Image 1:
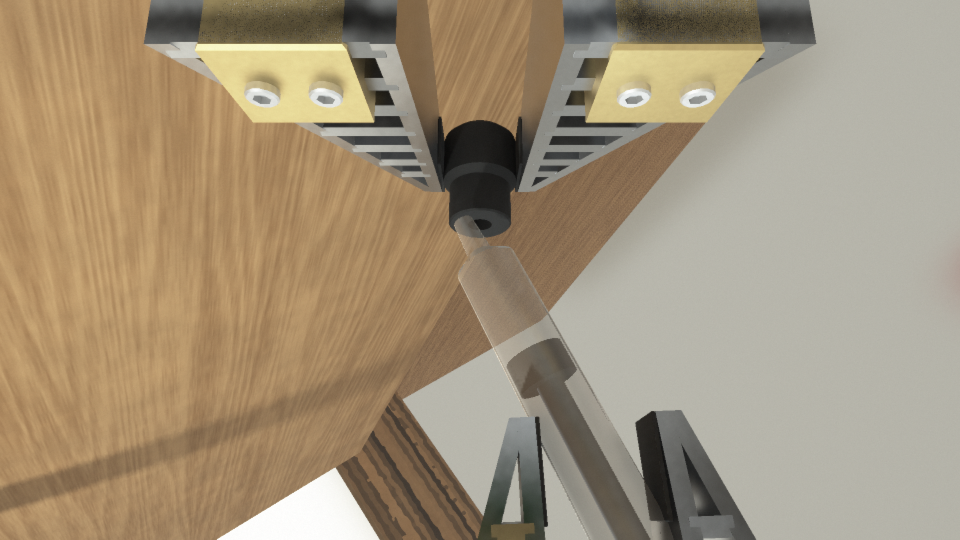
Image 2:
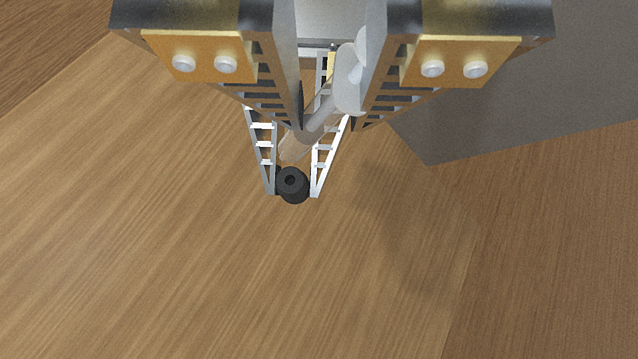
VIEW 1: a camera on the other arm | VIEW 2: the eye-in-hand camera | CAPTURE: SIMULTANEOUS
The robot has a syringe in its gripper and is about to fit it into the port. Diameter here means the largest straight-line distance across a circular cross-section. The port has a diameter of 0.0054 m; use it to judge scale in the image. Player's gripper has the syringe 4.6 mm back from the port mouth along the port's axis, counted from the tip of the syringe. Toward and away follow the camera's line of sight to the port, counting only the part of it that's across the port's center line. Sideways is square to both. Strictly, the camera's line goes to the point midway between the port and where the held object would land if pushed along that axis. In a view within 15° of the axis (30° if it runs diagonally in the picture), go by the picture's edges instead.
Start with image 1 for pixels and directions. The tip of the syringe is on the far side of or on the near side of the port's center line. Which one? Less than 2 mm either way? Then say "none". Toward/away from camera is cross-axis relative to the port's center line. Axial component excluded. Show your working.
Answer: Image 1: tip at [463, 222], port at [480, 224]
Image 2: tip at [283, 157], port at [289, 180]
Let g be the gap along the axis, d the offset away from image 1's camera, and s the offset to the right in image 1
s ≈ -3.7 mm
In image 1 it looks -0.6 mm out along the axis: 0.89 g + 0.46 d + 0.01 s = -0.6
In image 2 it looks 11.1 mm out along the axis: 0.26 g - 0.79 d - 0.56 s = 11.1
Solving: g = 4.5 mm, d = -9.9 mm
Answer: near side
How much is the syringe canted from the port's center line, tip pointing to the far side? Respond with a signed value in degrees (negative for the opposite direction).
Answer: 7
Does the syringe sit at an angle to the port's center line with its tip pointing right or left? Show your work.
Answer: Tip at [463, 222]
50 mm back along its center line: [582, 446]
If it were straight, that would be at [459, 477]
The difference has a component of 121.4 px right
At about 5.84 px/mm, that's 121.4 / 5.84 = 20.8 mm
Its back end leans asin(20.8 / 50) = 25° that way, so its tip points left
Answer: left
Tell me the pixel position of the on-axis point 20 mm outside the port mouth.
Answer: [480, 307]
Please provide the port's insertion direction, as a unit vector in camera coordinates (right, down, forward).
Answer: [0.00, -0.92, 0.39]
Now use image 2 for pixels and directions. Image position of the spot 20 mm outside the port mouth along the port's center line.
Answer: [284, 169]
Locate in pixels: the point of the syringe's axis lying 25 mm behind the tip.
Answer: [300, 138]
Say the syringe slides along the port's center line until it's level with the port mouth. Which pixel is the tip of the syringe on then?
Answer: [284, 160]
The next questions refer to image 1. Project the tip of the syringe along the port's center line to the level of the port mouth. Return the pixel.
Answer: [463, 202]
